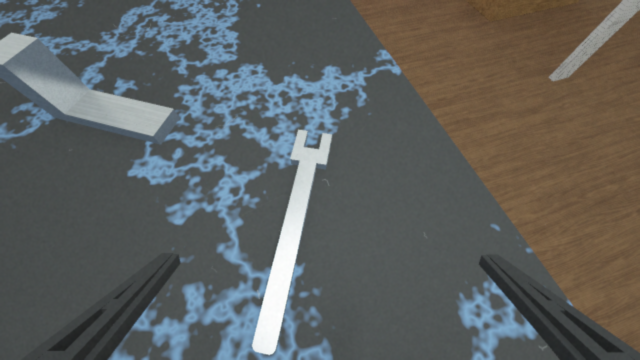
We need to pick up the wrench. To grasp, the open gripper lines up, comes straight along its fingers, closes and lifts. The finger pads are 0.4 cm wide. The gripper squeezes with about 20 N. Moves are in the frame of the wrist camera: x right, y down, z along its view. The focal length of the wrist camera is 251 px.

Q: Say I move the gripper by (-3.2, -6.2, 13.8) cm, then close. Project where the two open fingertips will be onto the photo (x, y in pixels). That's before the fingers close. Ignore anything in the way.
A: (229, 142) and (346, 142)

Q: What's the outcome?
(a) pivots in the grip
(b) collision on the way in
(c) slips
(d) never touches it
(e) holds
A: e

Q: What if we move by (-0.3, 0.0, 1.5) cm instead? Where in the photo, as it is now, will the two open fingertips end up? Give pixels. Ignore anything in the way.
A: (194, 246) and (449, 247)

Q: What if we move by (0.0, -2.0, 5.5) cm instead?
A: (233, 192) and (418, 193)
